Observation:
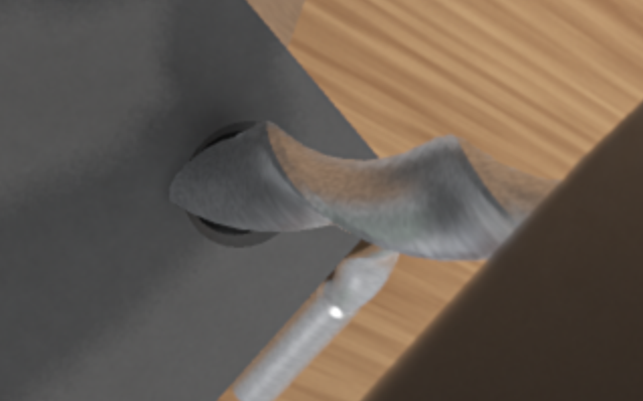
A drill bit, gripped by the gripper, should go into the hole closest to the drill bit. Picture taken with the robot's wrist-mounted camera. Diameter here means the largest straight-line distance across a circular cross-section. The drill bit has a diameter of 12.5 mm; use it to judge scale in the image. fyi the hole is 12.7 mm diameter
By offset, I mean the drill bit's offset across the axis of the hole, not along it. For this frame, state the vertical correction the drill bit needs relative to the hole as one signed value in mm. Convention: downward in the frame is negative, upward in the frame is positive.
-1 mm
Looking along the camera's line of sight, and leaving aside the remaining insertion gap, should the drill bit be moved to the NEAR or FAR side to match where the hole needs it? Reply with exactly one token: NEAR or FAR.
FAR
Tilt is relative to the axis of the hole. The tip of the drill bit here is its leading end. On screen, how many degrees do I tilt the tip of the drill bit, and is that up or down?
5°, up
